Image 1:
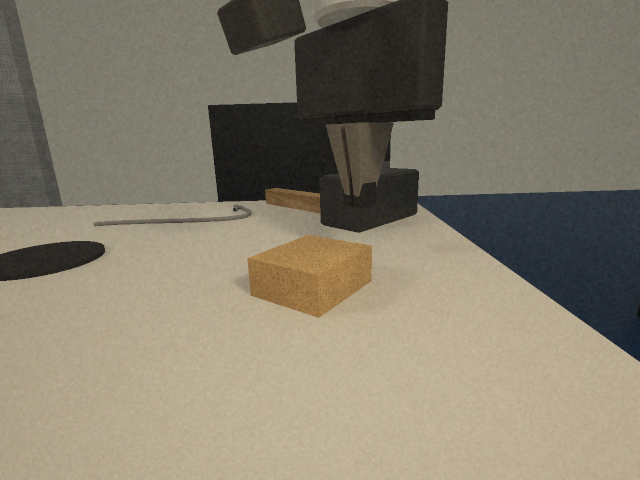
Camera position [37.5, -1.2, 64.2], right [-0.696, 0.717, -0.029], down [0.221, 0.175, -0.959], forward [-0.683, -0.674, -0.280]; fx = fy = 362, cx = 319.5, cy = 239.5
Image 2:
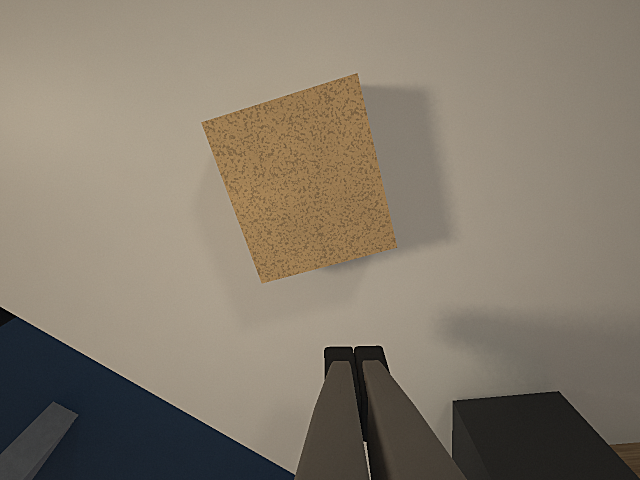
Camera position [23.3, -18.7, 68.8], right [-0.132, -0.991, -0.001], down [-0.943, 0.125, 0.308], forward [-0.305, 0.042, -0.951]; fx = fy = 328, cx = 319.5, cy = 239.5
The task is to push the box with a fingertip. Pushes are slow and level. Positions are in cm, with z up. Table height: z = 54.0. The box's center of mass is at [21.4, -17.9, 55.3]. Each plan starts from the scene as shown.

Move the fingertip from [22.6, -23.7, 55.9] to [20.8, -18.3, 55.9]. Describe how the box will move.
It slides, and turns clockwise by about 15° (seen from above).

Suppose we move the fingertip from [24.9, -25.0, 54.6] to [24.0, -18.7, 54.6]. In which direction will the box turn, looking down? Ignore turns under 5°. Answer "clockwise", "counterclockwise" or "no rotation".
counterclockwise

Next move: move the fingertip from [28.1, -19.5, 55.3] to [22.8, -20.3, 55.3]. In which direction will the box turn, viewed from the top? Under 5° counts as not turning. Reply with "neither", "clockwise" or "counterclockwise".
clockwise

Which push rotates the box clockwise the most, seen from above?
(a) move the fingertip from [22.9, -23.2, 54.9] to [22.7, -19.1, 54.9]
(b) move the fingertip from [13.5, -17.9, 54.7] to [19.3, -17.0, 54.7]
(b)

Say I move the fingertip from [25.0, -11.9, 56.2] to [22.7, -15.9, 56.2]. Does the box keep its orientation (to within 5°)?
No.

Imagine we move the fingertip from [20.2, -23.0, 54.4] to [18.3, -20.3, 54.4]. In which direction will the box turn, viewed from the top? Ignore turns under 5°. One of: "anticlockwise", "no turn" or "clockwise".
clockwise

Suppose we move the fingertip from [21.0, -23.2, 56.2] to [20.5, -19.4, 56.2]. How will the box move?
It slides, and turns clockwise by about 20° (seen from above).
